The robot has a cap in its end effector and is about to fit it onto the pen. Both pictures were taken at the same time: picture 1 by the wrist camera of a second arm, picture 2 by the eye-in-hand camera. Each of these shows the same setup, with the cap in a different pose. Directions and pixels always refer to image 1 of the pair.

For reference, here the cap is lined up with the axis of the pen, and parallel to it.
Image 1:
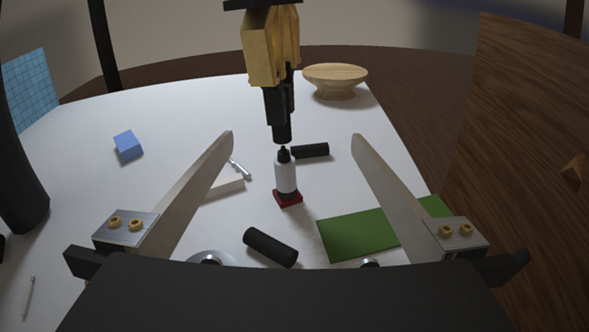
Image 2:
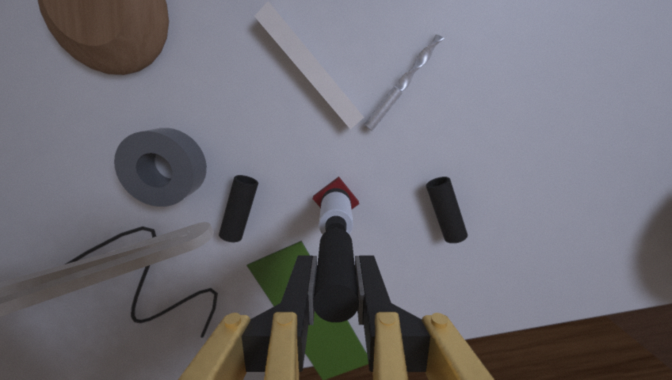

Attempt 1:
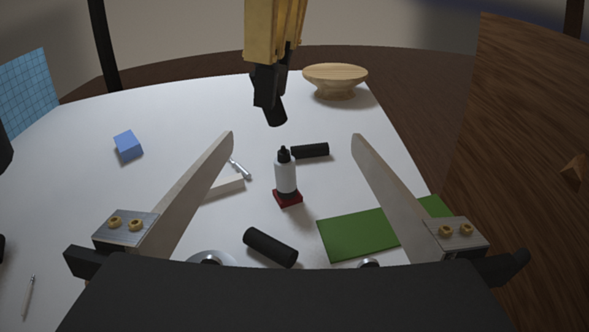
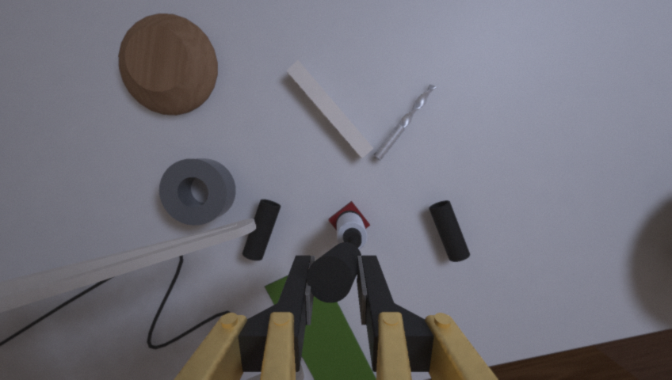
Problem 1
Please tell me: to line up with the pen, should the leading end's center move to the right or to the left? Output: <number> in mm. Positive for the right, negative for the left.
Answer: 2
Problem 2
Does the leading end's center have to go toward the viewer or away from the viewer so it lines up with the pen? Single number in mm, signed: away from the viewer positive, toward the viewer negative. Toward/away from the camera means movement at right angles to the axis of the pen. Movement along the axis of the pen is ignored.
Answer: 5

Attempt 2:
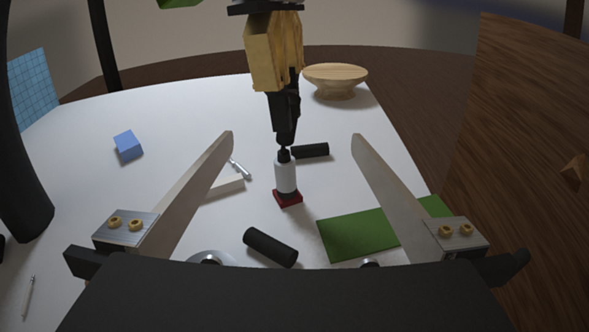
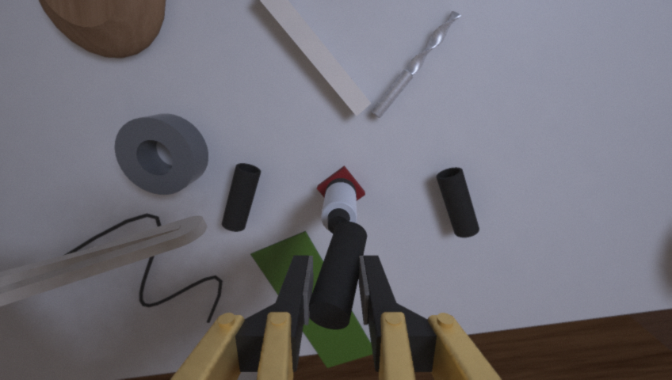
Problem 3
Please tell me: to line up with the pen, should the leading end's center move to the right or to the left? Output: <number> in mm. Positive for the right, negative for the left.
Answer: -2
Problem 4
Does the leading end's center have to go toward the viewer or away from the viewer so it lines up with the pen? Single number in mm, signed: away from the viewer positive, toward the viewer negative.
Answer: -6
